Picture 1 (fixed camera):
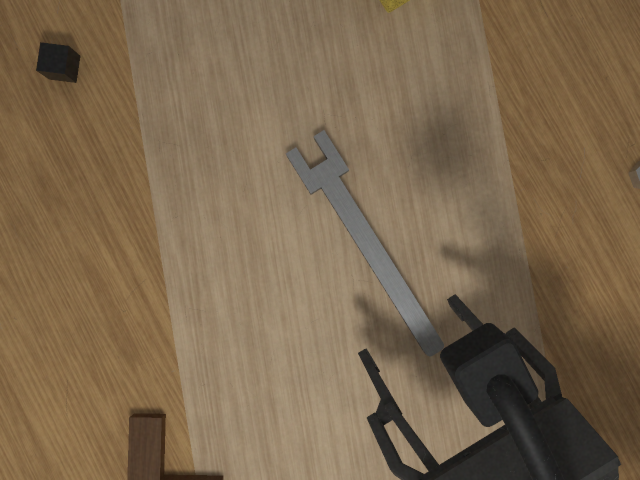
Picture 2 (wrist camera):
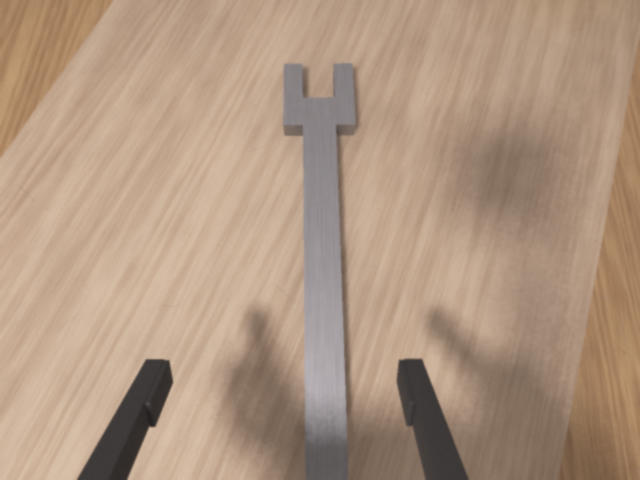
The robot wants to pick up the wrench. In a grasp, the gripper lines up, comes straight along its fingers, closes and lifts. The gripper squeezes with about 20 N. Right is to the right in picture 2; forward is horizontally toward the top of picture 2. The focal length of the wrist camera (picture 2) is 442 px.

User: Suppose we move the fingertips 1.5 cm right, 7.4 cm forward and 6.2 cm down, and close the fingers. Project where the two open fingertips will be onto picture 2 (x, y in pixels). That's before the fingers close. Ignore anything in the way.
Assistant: (253, 228) and (397, 228)

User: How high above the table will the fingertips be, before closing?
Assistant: 1.6 cm

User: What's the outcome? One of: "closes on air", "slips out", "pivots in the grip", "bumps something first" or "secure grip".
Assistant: closes on air

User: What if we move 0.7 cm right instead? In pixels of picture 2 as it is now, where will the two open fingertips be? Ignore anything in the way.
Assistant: (192, 370) and (417, 370)

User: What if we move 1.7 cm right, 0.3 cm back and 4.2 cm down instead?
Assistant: (243, 382) and (421, 382)
